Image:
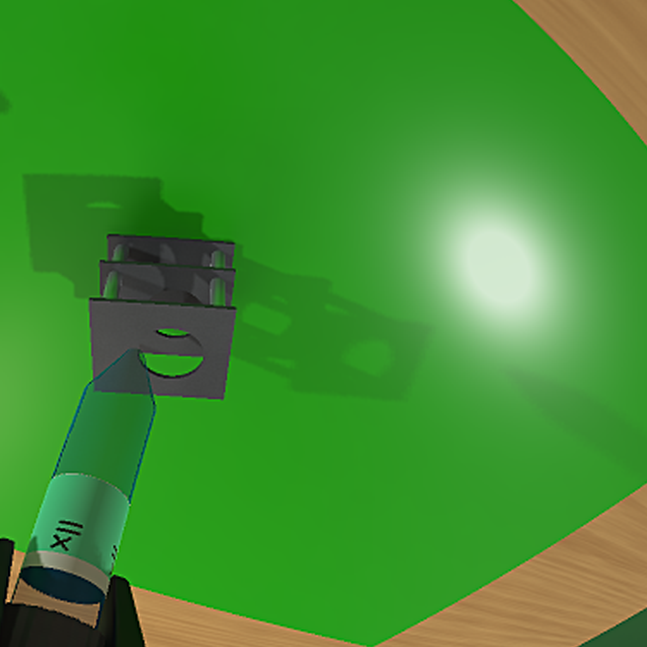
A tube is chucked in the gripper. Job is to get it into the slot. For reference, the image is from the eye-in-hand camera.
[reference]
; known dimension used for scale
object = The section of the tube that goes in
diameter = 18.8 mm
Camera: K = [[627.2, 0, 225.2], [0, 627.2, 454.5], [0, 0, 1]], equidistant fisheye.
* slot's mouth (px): (170, 354)
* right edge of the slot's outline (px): (203, 358)
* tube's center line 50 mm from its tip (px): (82, 518)
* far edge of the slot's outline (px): (167, 378)
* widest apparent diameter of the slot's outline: 66 px
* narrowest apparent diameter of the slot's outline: 50 px
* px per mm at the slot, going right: 3.0
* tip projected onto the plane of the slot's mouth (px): (146, 286)
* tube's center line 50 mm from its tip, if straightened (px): (113, 509)

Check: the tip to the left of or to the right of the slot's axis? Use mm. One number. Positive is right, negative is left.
-10

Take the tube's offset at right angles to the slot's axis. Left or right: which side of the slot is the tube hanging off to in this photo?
left

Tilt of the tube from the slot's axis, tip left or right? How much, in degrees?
right, 8°

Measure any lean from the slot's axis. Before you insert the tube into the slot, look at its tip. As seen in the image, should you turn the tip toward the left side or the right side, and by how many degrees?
The left side, 8 degrees

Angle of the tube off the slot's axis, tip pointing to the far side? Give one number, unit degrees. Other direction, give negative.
-7

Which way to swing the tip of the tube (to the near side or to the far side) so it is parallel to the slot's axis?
far side

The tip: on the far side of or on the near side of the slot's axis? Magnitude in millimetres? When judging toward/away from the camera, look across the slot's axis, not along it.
near side, 26 mm

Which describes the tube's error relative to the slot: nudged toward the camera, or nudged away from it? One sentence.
It's nudged toward the camera.
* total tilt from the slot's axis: 10°
